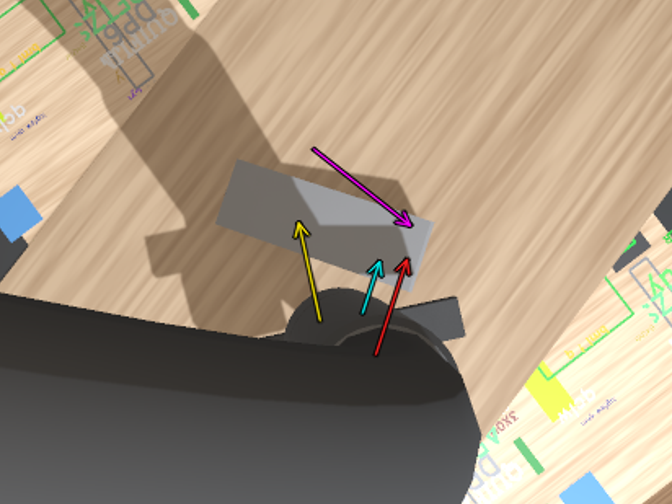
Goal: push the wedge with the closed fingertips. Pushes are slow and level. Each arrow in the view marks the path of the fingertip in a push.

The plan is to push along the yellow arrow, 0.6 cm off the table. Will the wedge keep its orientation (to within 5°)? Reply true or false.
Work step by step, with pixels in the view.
The push goes from (320, 320) to (298, 223).
In the view, it goes mostly up.
The center of mass is at (345, 231).
The push's line passes left of the center of mass.
Pushing up, left of the center of mass, turns it clockwise.
Answer: false
